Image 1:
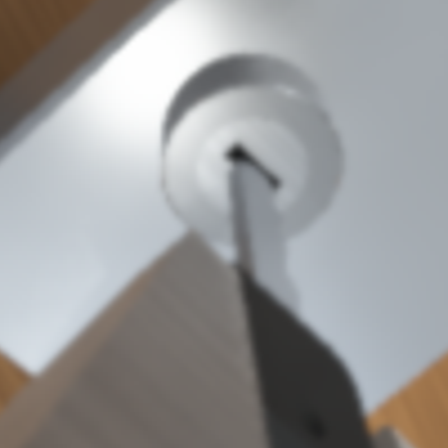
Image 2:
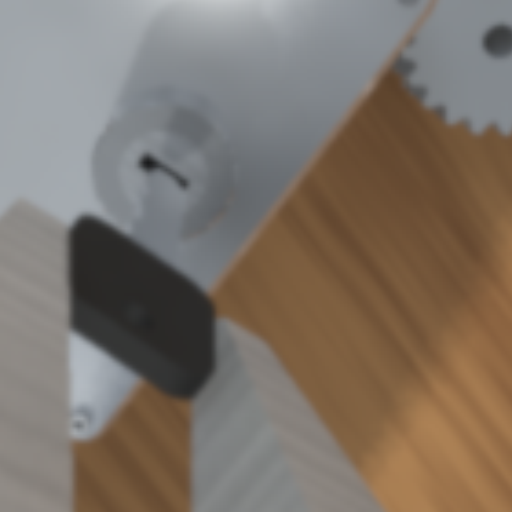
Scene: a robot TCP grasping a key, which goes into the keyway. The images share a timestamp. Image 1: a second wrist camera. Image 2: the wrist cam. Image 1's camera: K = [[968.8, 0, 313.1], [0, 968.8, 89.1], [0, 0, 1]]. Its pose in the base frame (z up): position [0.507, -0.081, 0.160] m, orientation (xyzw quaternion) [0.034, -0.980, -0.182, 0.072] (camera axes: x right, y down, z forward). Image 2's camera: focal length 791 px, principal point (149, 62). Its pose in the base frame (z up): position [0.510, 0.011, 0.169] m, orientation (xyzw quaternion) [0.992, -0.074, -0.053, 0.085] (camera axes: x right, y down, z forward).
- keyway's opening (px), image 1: (252, 169)
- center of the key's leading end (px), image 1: (254, 177)
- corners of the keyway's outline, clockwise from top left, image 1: (221, 154), (237, 140), (283, 184), (267, 197)
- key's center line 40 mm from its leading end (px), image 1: (287, 383)
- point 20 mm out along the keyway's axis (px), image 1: (265, 250)
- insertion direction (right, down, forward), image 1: [-0.13, -0.36, 0.92]
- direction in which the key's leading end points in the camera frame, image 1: [-0.13, -0.36, 0.92]
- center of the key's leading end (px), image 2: (162, 178)
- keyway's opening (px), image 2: (163, 173)
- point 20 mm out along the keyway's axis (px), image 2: (152, 220)
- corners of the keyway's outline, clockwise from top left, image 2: (145, 151), (190, 182), (180, 195), (136, 165)
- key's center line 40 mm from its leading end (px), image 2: (133, 299)
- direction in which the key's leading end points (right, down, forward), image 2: [0.09, -0.18, 0.98]
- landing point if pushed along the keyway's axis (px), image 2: (163, 173)
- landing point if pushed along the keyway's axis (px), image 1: (252, 169)
